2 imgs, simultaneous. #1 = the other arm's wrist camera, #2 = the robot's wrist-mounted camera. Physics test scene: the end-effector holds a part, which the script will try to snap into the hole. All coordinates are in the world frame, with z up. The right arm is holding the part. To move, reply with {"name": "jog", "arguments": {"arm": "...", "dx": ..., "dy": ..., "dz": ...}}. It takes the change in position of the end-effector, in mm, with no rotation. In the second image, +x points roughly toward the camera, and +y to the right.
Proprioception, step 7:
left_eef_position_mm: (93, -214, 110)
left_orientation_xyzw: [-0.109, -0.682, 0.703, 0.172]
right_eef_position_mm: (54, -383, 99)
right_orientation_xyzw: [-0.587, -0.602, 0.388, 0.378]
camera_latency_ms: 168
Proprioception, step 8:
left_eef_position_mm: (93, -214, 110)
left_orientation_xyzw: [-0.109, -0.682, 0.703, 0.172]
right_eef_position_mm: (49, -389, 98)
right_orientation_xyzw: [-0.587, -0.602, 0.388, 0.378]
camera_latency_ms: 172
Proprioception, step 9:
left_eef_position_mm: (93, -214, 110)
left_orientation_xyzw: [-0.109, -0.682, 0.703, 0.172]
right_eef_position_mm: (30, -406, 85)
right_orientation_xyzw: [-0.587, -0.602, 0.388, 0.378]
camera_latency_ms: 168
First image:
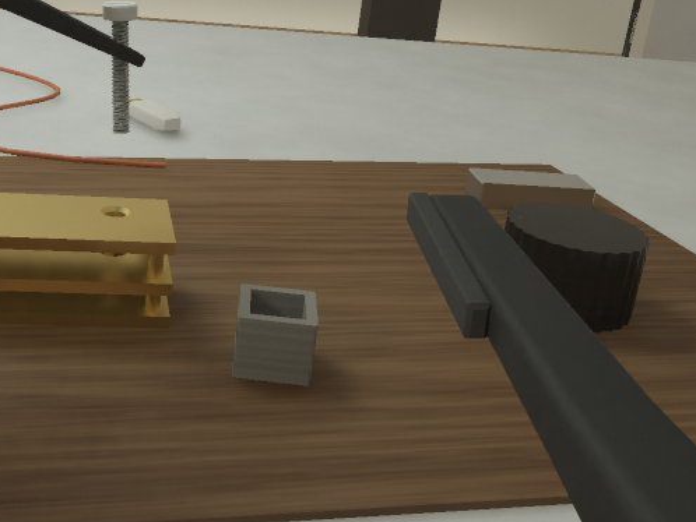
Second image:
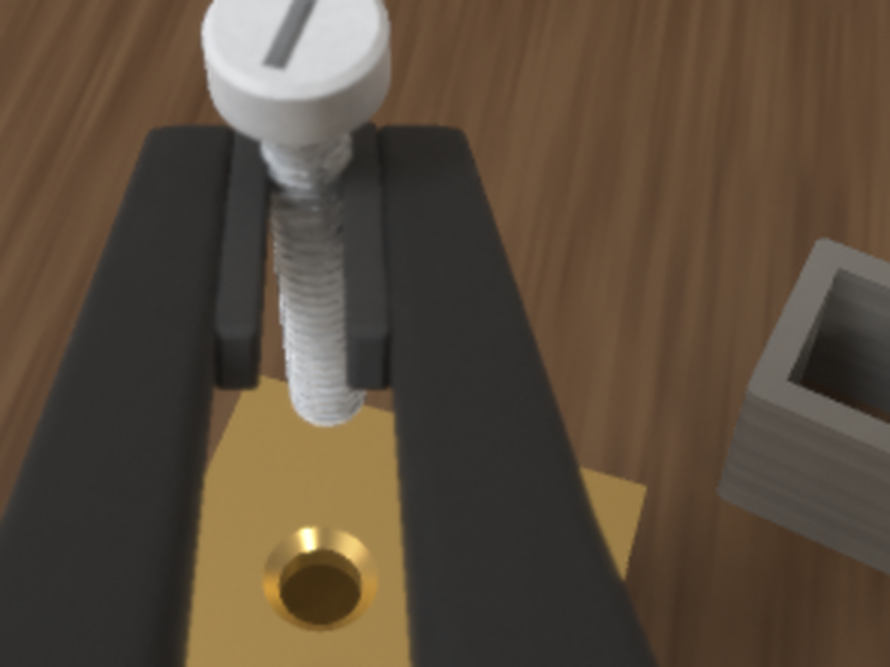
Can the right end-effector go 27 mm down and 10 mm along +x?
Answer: {"name": "jog", "arguments": {"arm": "right", "dx": 10, "dy": 0, "dz": -27}}
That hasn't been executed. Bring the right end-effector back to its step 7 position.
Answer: {"name": "jog", "arguments": {"arm": "right", "dx": 24, "dy": 23, "dz": 14}}
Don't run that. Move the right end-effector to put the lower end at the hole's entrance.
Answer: {"name": "jog", "arguments": {"arm": "right", "dx": 0, "dy": -1, "dz": -29}}
